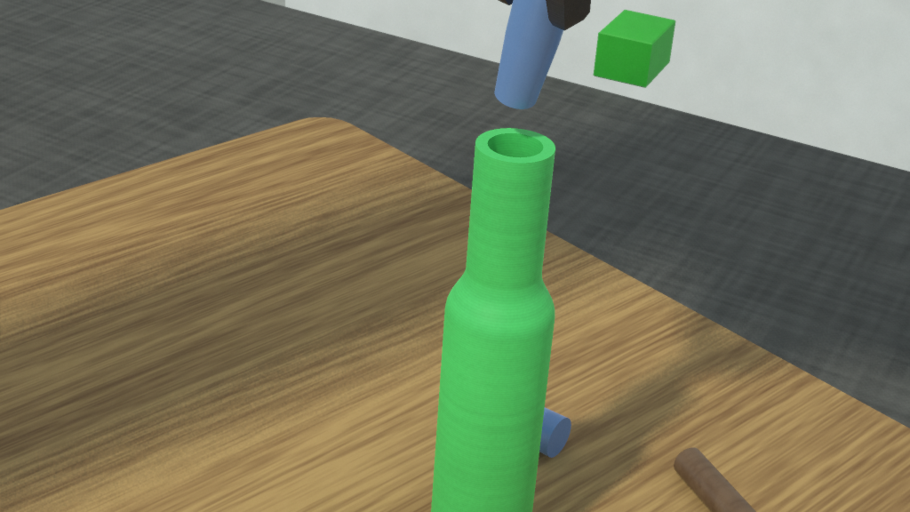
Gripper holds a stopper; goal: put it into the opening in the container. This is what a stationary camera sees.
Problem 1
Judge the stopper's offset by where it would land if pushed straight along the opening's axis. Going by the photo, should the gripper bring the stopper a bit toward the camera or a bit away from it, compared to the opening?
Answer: A bit toward the camera, 3.6 mm.

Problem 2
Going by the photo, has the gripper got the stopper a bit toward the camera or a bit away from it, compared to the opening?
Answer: A bit away from the camera, 3.6 mm.

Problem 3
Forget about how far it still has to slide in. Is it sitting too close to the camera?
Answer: No

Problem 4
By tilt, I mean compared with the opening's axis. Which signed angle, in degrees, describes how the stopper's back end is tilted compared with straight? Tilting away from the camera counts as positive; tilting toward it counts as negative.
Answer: -11°

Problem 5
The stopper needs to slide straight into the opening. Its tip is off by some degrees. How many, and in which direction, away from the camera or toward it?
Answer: 11 degrees, away from the camera.

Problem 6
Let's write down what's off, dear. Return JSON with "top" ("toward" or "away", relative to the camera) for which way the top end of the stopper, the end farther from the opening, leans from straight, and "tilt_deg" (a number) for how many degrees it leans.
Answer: {"top": "toward", "tilt_deg": 11}

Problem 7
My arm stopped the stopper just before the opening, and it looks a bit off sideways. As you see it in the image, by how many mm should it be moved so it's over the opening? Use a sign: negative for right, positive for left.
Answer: -1.0 mm

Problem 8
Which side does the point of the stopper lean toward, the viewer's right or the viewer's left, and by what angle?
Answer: The viewer's left, 9°
